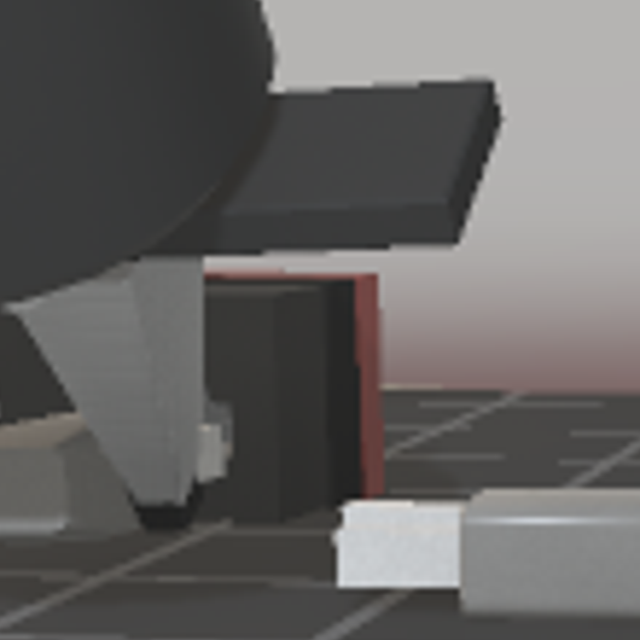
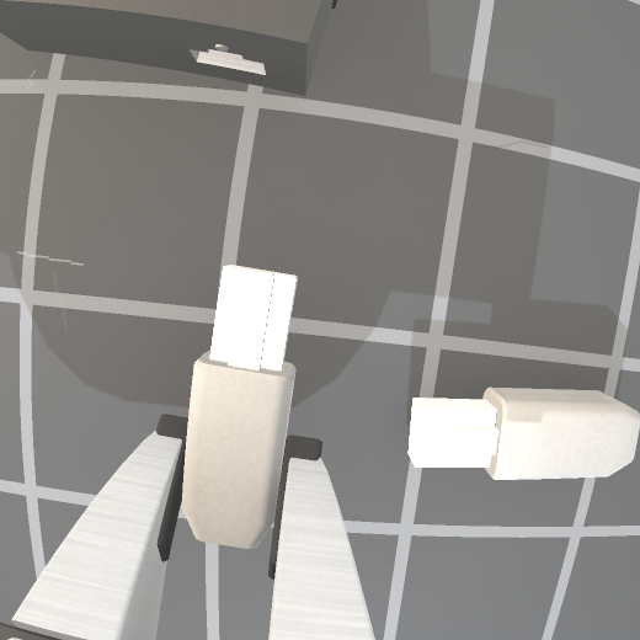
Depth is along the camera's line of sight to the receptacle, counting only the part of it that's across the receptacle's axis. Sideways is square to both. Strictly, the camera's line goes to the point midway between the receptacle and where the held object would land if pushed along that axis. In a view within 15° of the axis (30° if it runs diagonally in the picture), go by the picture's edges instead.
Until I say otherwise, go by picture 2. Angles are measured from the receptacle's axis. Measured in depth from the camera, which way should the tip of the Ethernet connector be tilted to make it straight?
Toward the camera
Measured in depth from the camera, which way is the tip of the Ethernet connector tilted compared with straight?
Away from the camera
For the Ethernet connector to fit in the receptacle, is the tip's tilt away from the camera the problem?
Yes
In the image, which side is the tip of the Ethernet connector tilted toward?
Left
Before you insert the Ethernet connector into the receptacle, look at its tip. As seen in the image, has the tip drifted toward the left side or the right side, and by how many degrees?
The left side, 2.3 degrees
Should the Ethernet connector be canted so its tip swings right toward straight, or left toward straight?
Right
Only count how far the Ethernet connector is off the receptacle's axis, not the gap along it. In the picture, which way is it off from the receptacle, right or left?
right
